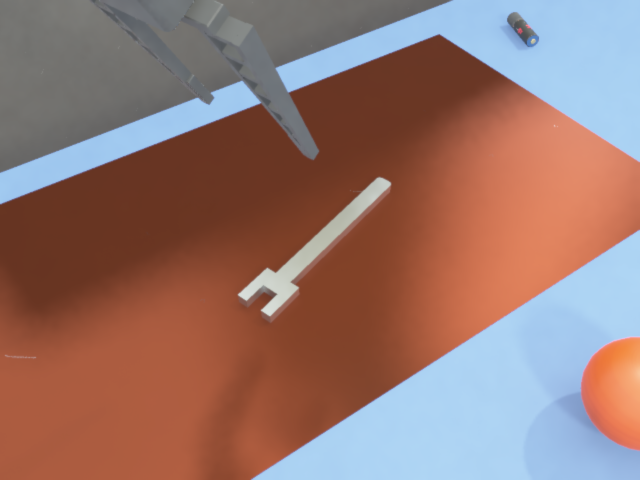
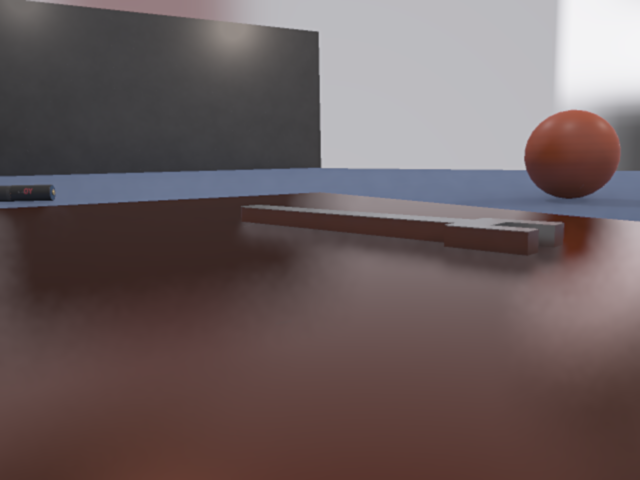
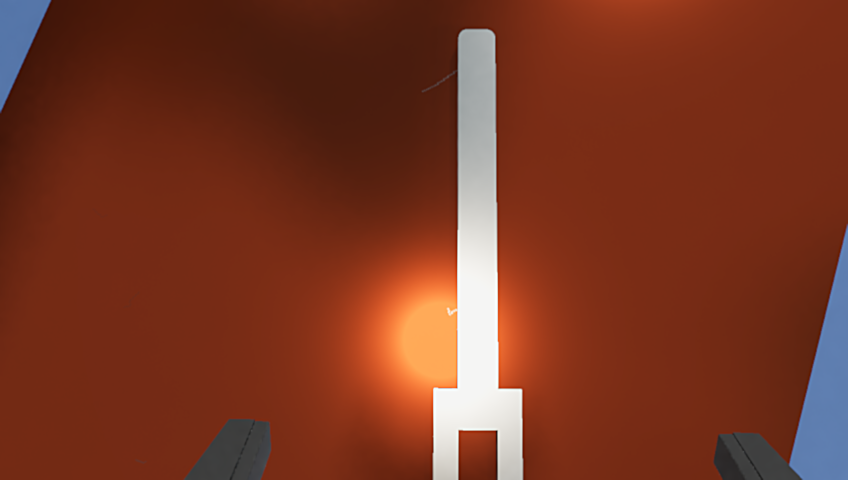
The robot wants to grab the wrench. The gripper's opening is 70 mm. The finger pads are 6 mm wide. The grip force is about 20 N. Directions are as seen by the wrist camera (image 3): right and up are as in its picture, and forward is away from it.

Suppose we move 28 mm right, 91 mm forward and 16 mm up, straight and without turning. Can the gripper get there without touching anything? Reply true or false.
true

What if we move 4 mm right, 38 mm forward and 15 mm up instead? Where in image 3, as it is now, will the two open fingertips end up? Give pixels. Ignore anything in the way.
[325, 318] and [661, 326]

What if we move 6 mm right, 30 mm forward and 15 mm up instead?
[331, 319] and [685, 328]

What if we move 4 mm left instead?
[245, 434] and [688, 447]

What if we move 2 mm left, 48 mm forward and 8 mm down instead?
[305, 413] and [619, 421]
